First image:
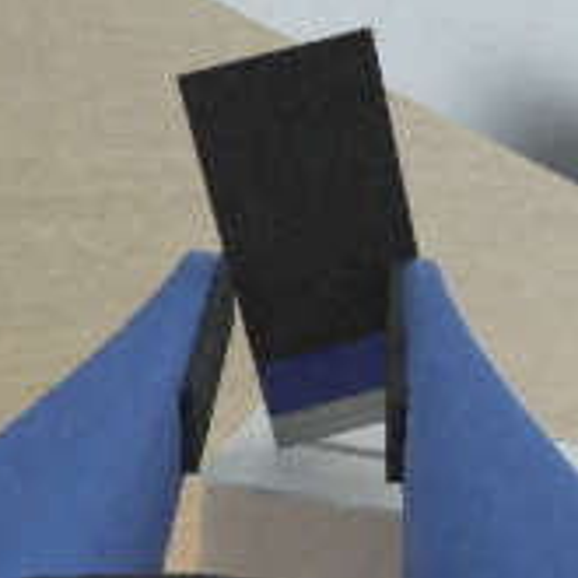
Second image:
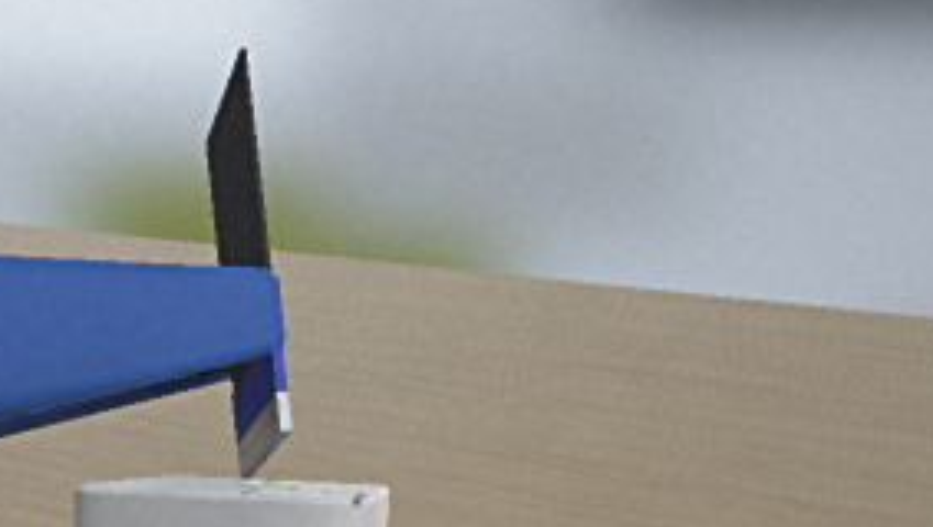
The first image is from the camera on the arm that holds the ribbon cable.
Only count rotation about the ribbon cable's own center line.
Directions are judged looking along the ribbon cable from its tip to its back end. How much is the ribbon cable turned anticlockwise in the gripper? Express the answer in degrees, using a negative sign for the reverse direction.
-11
